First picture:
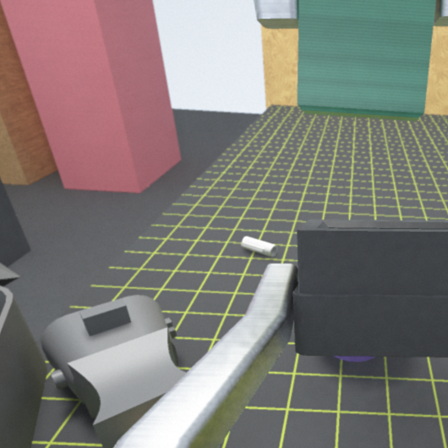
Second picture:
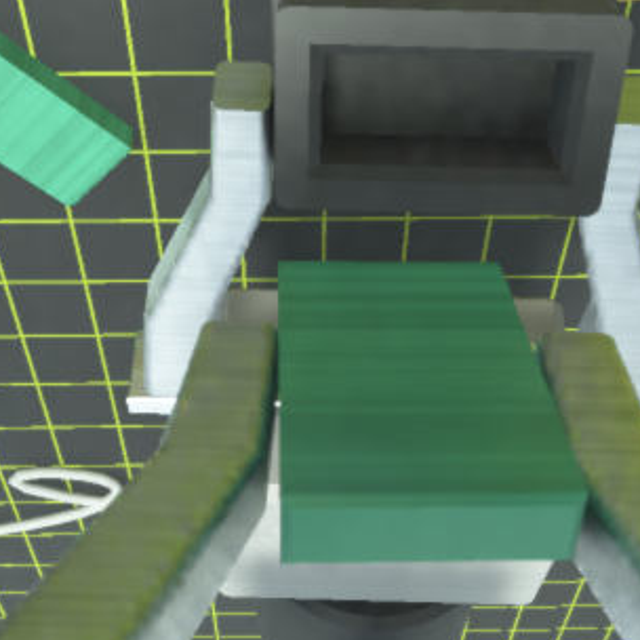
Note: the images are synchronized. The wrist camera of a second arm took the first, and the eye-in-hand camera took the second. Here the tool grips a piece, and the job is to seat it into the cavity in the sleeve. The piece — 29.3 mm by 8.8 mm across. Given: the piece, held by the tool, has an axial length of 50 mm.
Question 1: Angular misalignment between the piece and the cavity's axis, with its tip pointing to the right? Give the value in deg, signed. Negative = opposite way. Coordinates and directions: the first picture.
-3
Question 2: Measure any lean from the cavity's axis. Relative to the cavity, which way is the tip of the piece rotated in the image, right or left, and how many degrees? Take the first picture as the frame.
Left, 3 degrees
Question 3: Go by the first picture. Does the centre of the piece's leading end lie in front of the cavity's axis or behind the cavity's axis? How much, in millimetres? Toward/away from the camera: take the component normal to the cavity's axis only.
In front, 14.9 mm
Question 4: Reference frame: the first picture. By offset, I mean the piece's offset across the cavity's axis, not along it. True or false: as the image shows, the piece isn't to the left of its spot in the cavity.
False
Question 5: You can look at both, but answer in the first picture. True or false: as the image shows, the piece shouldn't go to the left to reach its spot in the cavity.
True
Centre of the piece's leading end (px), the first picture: [360, 115]
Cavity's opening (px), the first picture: [390, 224]
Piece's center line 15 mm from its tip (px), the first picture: [364, 44]
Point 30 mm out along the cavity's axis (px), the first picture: [394, 112]
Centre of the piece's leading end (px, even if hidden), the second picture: [386, 287]
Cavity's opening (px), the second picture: [445, 117]
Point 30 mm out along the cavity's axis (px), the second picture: [465, 195]
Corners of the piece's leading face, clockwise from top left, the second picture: [285, 264], [489, 265], [483, 309], [285, 309]
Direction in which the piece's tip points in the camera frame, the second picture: [-0.04, -0.57, 0.82]
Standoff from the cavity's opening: 27.3 mm
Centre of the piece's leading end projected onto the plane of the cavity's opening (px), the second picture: [380, 207]
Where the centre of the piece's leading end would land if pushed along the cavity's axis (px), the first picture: [359, 230]
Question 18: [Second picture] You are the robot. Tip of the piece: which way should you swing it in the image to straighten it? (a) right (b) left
a
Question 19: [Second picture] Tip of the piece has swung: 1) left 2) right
1
